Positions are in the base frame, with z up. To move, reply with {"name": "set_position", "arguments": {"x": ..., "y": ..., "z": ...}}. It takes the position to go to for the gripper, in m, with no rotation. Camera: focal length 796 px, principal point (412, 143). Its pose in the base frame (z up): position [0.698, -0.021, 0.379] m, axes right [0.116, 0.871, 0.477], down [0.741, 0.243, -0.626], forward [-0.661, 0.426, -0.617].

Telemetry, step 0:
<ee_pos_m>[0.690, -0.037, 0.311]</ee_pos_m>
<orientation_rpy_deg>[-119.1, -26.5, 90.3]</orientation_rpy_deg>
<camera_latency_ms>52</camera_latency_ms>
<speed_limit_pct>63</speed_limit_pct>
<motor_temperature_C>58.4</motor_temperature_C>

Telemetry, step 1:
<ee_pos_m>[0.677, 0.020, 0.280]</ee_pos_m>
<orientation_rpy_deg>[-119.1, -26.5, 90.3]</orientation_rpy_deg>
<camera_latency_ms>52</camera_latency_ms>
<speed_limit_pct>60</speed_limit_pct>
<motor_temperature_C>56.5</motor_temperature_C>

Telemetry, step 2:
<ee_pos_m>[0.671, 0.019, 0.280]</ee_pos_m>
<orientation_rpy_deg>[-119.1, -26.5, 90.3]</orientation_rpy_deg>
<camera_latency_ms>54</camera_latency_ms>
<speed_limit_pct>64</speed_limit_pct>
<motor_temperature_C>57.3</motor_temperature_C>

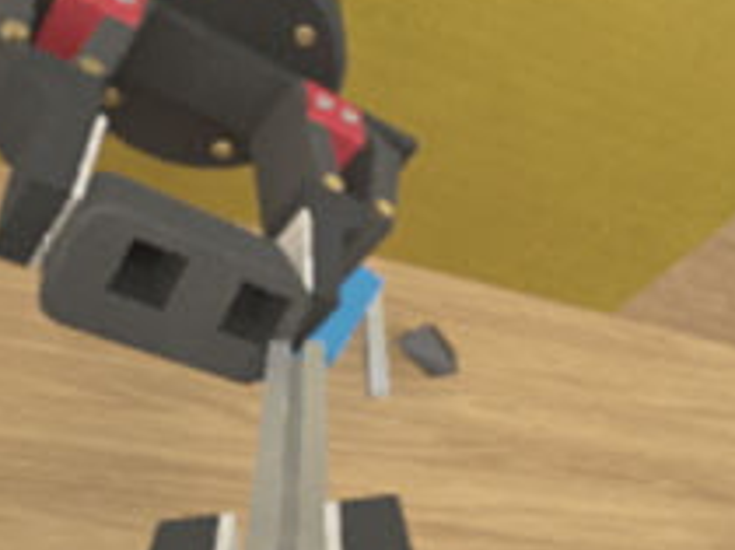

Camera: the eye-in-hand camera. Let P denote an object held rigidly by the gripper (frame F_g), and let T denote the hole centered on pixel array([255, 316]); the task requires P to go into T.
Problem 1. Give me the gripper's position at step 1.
[0.677, 0.020, 0.280]

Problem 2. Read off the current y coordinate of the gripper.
0.019 m
